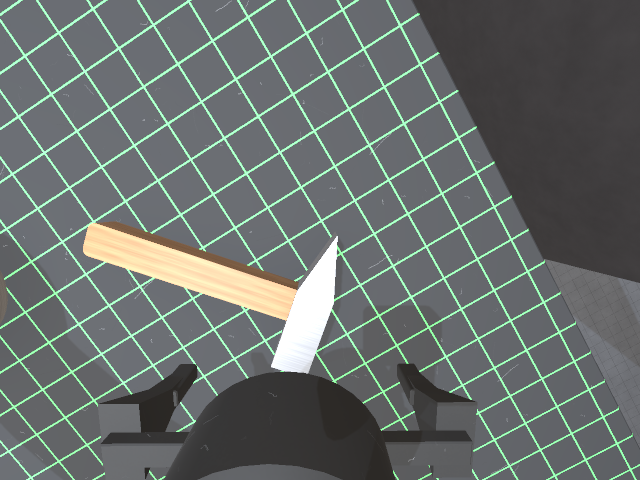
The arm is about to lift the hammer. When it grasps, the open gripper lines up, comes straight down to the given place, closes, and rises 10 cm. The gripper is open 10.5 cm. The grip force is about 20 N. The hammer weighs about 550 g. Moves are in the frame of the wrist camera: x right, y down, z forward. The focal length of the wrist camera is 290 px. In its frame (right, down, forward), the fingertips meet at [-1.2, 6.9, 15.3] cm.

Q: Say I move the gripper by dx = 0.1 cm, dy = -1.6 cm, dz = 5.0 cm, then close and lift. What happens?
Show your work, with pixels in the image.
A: Open fingertips: [228, 315] and [379, 315]
Their height above the table: 3.4 cm
Way in: clear.
Between the pads: nothing. They close 0.6 cm short of it.
Answer: The fingers miss it, and close on air.
